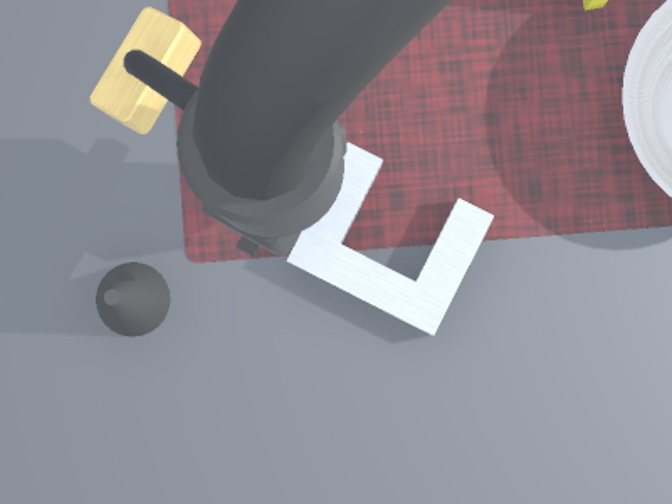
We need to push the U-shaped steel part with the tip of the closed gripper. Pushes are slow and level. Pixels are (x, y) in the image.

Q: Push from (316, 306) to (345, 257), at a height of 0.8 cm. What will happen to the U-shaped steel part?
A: It slides, and turns clockwise by about 10° (seen from above).

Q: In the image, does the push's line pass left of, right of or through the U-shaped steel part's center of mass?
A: Left of it

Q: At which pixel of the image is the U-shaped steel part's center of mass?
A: (385, 249)

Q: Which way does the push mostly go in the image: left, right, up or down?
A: up
